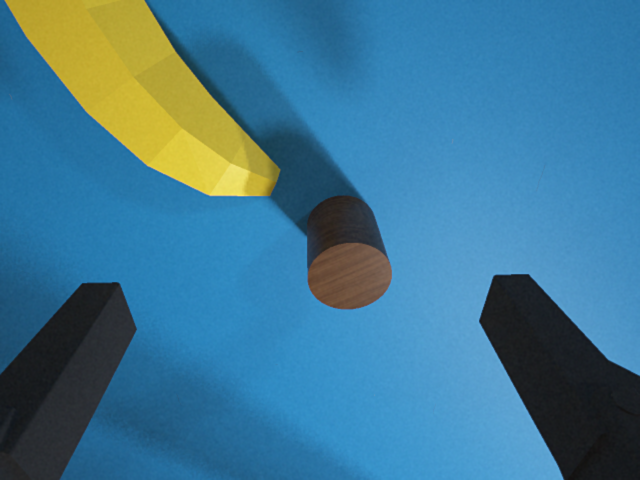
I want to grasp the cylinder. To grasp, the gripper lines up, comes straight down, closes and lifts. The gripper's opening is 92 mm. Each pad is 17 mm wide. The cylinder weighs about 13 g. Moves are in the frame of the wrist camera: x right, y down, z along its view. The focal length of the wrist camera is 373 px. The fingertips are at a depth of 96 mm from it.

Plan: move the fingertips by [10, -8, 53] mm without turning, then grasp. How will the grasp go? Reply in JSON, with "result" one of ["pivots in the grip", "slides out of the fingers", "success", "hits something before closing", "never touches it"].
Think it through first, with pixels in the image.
Open fingertips: [224, 263] and [452, 259]
Their height above the table: 12 mm
Way in: clear.
The fingers overlap it by 22 mm from their tips.
Width at the pads: 28 mm
Once gripped, the pads press on it about 5° from head-on.
Weight: about 13 g
Center of mass: [345, 249], 9 mm horizontally from the middle of where it's gripped
The pads can hold that.
Answer: {"result": "success"}

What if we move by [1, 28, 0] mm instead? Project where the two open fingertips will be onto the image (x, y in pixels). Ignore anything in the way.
[133, 418] and [489, 407]

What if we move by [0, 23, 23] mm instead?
[166, 368] and [454, 360]
